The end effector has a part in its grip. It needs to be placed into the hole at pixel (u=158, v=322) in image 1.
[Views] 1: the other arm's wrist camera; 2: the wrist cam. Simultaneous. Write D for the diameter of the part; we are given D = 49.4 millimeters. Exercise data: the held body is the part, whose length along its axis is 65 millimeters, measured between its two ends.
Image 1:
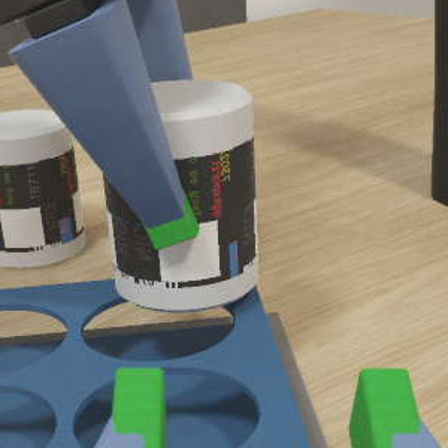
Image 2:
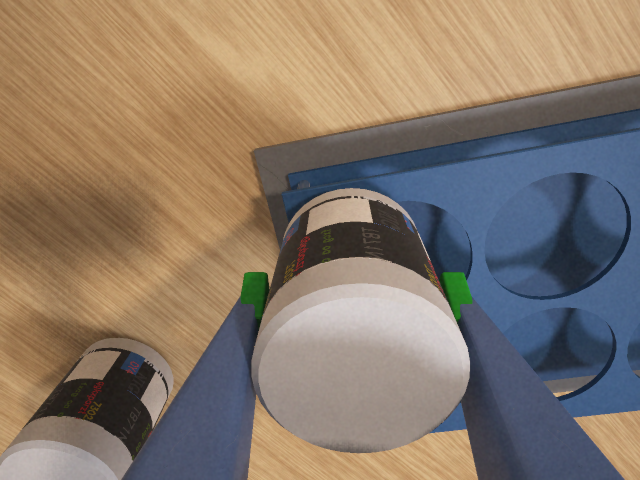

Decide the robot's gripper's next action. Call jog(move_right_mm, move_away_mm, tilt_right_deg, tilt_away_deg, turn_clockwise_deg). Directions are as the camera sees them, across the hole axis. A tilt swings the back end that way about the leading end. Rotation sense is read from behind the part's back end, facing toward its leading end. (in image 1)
jog(-10.9, -18.9, 0, 0, 0)
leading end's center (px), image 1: (187, 283)
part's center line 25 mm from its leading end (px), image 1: (182, 215)
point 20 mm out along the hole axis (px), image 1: (153, 266)
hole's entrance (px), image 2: (403, 264)
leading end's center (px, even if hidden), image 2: (350, 251)
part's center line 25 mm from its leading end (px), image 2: (353, 288)
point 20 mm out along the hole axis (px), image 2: (412, 292)
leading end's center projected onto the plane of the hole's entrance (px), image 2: (350, 245)
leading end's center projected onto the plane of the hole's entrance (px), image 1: (188, 295)
